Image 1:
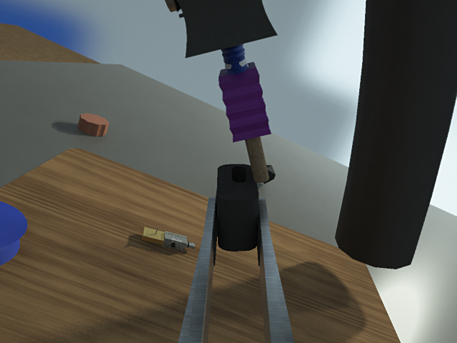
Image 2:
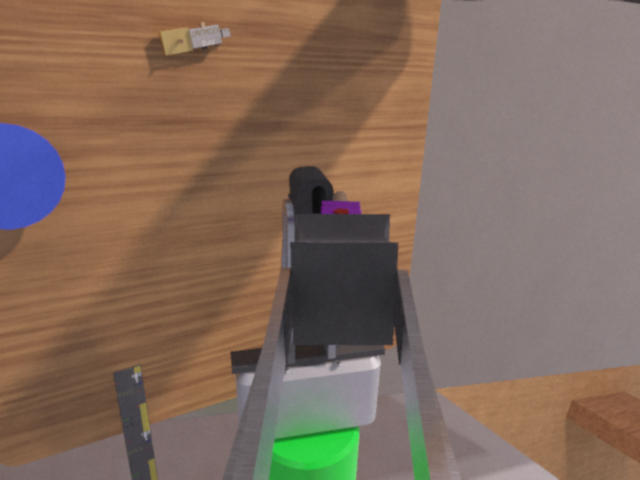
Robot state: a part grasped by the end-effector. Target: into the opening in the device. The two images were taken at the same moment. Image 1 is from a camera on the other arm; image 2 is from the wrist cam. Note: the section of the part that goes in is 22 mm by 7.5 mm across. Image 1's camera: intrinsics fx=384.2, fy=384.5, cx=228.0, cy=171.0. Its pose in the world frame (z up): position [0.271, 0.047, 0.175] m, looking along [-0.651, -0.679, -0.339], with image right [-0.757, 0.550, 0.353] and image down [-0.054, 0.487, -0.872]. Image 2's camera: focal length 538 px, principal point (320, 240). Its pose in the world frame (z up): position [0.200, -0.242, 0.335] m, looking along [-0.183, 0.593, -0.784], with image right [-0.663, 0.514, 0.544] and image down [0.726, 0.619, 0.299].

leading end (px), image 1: (260, 174)
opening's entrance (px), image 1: (239, 174)
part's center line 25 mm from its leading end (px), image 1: (250, 128)
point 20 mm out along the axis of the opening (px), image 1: (239, 137)
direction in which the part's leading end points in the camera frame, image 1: [0.23, 0.90, 0.36]
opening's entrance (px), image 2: (319, 206)
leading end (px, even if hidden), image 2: (340, 210)
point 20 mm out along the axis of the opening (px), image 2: (327, 219)
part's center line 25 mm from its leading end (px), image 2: (340, 227)
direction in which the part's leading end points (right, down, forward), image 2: [0.02, -0.38, 0.92]
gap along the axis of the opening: 0.9 mm
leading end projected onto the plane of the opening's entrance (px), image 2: (339, 209)
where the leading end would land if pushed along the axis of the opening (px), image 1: (260, 176)
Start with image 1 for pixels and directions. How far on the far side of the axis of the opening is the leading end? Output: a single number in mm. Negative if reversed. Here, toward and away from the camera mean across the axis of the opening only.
-2.3
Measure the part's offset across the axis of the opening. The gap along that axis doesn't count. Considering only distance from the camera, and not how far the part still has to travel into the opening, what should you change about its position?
Move it farther from the camera
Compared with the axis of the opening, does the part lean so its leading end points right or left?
right
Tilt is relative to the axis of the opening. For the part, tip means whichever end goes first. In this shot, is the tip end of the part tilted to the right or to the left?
It's tilted to the right.
